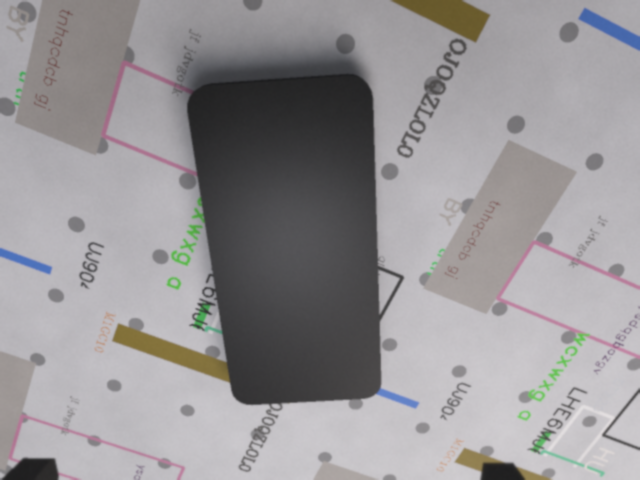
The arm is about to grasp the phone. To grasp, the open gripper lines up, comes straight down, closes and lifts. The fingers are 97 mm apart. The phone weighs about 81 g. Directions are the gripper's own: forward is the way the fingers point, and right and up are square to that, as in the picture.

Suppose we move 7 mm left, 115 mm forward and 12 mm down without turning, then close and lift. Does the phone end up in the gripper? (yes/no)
no
